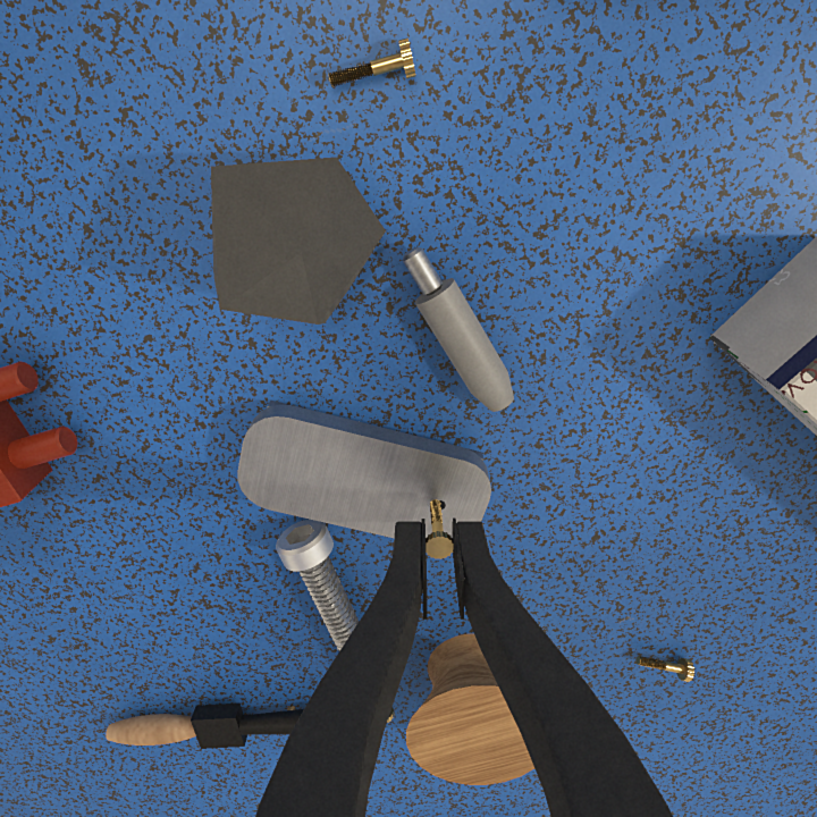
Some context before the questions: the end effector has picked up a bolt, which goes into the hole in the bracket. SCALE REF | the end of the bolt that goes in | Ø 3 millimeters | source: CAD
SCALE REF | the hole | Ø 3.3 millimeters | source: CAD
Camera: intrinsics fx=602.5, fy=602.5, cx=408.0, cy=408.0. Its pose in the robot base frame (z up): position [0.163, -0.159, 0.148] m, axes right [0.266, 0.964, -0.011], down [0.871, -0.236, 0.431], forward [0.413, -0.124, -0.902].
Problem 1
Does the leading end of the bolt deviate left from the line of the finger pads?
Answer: yes
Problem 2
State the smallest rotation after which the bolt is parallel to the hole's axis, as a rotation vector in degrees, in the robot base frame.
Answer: [1, -3, 0]
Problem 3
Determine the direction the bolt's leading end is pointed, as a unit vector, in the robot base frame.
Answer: [-0.04, -0.02, -1.00]
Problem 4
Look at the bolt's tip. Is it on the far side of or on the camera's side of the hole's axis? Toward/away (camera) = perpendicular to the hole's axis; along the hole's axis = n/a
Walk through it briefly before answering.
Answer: Leading end at (435, 503), hole at (439, 505)
Gap along the axis ≈ 1.6 mm
Pushed straight in, it lands at (434, 500)
Its miss has a component of 5.2 px towards the camera
Scale that way ≈ 3.06 px/mm
Offset = 5.2 / 3.06 = 1.7 mm
Final answer: camera's side
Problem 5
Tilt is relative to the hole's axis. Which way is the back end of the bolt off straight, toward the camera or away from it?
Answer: Away from the camera, by 2°.
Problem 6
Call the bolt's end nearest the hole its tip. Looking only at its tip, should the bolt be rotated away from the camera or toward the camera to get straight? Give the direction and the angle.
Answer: Away from the camera, 2°
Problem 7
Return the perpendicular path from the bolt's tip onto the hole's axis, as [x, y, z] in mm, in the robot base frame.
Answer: [1.9, 0.9, 0.0]
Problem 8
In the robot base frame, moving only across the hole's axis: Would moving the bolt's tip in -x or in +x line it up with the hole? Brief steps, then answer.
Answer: Move right ≈ 1.2 mm, along [0.20, 0.98, 0.00]
Move away from the camera ≈ 1.7 mm, along [0.98, -0.20, 0.00]
x: 1.2 × 0.2 + 1.7 × 0.98 = 1.9 mm
Final answer: +x
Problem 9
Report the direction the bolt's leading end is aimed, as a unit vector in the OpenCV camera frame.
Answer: [-0.02, -0.47, 0.88]
